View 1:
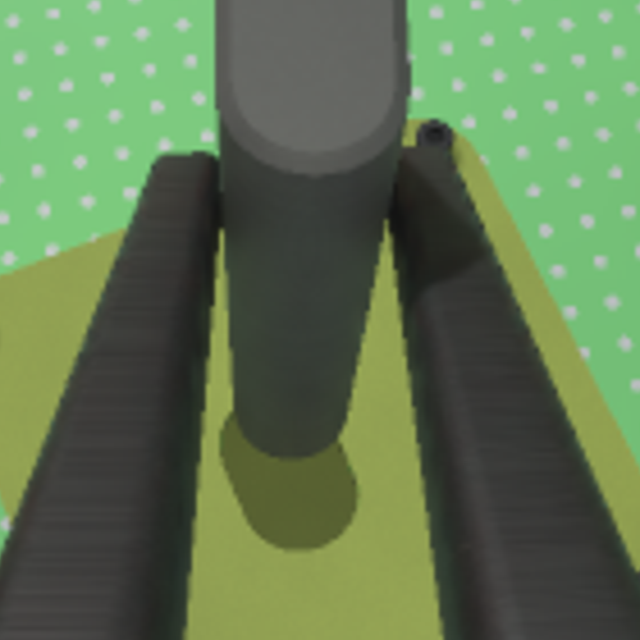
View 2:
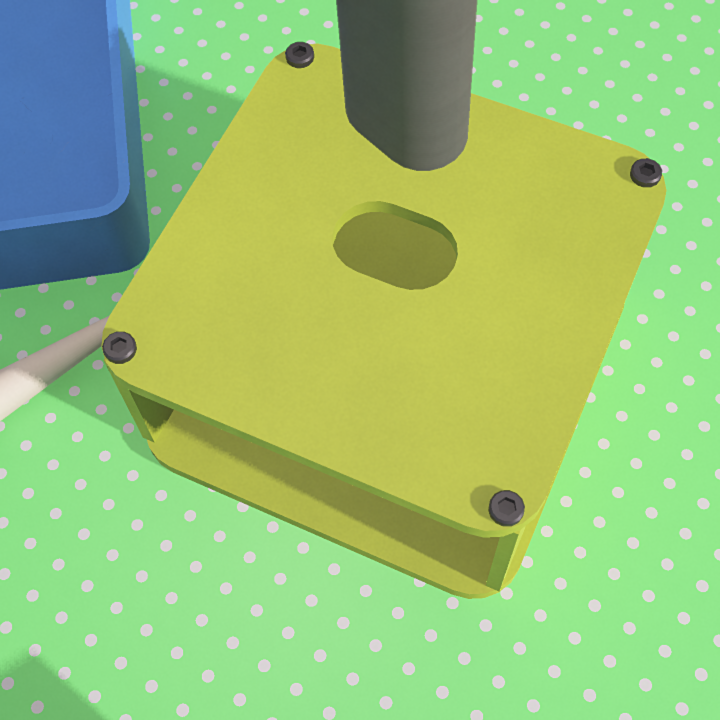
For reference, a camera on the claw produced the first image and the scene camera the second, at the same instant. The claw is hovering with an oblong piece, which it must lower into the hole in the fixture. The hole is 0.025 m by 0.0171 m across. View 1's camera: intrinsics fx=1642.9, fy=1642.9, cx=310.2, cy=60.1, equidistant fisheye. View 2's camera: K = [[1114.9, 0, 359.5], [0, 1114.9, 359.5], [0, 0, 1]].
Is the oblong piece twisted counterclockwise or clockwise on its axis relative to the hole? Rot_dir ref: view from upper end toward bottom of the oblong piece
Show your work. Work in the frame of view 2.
Across its bottom, its midline runs from (380, 146) to (431, 104)
Matched to the hole, that would run from (391, 152) to (420, 98)
So it's rolled about 22° clockwise
Answer: clockwise
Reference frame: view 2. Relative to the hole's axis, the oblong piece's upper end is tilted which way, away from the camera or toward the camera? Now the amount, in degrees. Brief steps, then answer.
Bottom at (406, 125)
20 mm back along its center line: (405, 38)
If it were straight, that would be at (408, 37)
The difference has a component of 1.3 px toward the camera
At about 5.28 px/mm, that's 1.3 / 5.28 = 0.2 mm
Its upper end leans asin(0.2 / 20) = 1° that way, so its bottom points away from the camera
Answer: 1° toward
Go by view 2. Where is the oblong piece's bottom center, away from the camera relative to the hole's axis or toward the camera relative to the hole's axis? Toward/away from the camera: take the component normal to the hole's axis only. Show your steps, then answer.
View 2: bottom at (406, 125), hole at (394, 244)
View 1: bottom at (290, 375), hole at (288, 469)
Let g be the gap along the axis, d the offset away from view 2's camera, and s the offset to the right in view 2
s ≈ 1.7 mm
In view 2 it looks 19.2 mm out along the axis: 0.54 g + 0.84 d - 0.01 s = 19.2
In view 1 it looks 11.6 mm out along the axis: 0.22 g - 0.68 d + 0.7 s = 11.6
Solving: g = 39.5 mm, d = -2.5 mm
Answer: toward
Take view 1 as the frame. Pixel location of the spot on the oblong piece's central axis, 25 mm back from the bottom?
(294, 313)
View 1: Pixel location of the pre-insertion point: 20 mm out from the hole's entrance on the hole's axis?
(287, 436)
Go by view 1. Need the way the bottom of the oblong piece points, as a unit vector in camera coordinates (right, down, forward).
[-0.03, 0.45, 0.89]
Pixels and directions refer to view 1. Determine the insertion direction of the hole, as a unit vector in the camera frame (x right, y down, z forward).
[-0.01, 0.45, 0.89]
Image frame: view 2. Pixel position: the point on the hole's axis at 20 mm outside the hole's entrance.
(395, 183)
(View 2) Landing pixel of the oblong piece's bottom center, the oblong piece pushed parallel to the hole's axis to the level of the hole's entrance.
(403, 255)
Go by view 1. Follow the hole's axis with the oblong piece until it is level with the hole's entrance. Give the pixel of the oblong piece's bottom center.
(292, 450)
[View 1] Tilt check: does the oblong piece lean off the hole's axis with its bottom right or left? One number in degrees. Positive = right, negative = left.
-1
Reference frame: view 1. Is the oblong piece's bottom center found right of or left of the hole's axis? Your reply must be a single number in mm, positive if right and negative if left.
0.5
